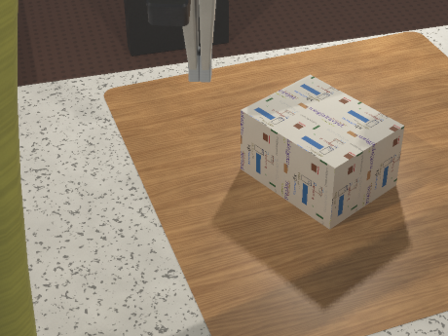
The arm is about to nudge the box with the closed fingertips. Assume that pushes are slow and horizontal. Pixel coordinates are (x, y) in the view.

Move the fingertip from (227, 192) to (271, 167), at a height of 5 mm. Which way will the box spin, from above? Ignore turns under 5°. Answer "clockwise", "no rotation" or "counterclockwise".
clockwise
